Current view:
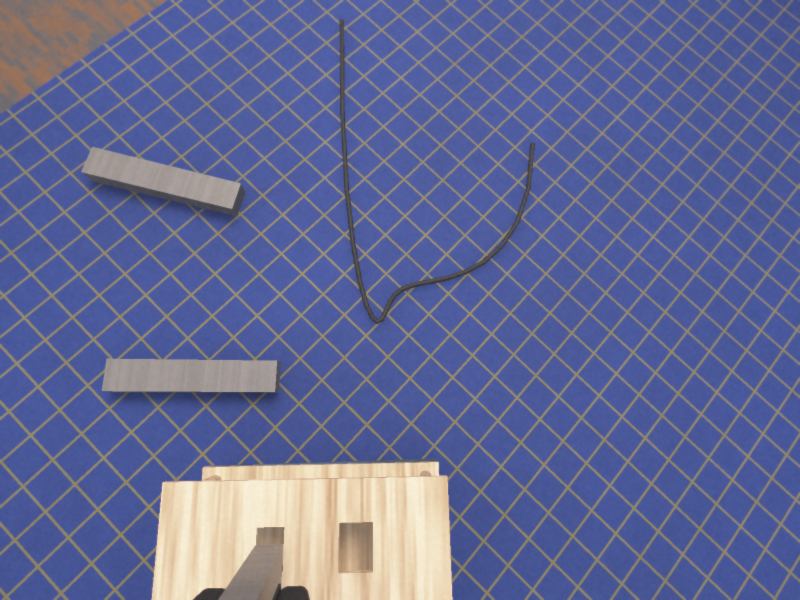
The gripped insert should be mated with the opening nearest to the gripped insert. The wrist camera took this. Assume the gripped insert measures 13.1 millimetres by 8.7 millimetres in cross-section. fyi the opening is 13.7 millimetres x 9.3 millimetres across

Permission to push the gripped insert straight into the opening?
Not yet. Tilt the gripped insert's tail end 6.1° to the left, pivoting on its tip. Shift the gripped insert 1.8 mm to the left and 2.8 mm toward the top of the picture. Then guide it straight in.
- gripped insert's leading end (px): (267, 567)
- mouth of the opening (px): (269, 549)
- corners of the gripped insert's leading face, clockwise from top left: (254, 545), (283, 543), (281, 590), (252, 592)
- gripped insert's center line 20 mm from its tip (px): (254, 593)
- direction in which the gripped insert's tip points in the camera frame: [-0.12, 0.25, 0.96]
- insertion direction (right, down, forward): [-0.01, 0.22, 0.98]
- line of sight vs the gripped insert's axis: 18.8°

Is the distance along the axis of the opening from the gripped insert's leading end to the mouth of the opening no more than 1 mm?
no
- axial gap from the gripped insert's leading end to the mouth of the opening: 7.7 mm
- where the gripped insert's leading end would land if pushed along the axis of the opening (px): (274, 558)
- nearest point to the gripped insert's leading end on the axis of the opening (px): (262, 558)
